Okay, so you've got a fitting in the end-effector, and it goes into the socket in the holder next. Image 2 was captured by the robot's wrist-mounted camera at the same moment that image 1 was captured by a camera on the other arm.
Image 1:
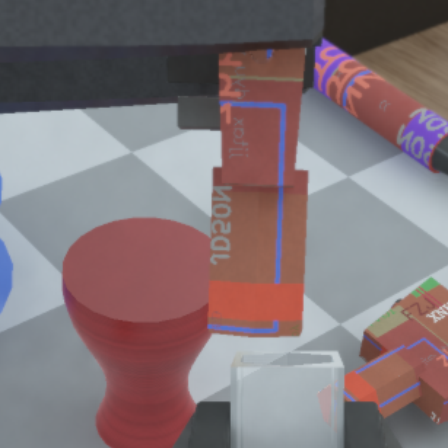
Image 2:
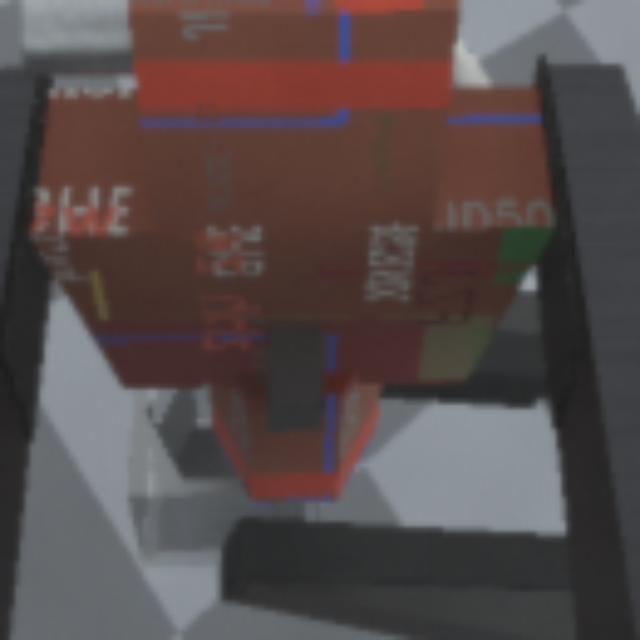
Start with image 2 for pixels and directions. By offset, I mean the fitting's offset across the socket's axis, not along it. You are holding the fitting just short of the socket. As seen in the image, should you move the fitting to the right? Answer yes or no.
No

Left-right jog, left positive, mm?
7.3 mm

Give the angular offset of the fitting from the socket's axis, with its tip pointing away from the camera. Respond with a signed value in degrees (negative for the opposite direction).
-2

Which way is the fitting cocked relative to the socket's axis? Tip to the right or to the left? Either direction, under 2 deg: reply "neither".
neither

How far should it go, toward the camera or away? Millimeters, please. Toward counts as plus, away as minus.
-5.6 mm

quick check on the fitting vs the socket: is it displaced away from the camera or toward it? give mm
toward the camera, 5.6 mm
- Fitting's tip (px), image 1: (255, 332)
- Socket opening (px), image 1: (287, 358)
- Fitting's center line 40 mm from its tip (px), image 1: (264, 85)
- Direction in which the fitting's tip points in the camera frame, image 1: [-0.04, 0.99, 0.10]
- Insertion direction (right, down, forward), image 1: [0.00, 0.99, 0.10]
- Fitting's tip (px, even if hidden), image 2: (295, 434)
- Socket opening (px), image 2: (227, 408)
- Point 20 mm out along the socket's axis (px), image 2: (220, 332)
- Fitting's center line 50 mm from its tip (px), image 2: (295, 188)
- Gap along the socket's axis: 5.4 mm
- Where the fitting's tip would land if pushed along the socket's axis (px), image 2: (295, 453)
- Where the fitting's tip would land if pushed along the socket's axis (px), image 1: (255, 364)
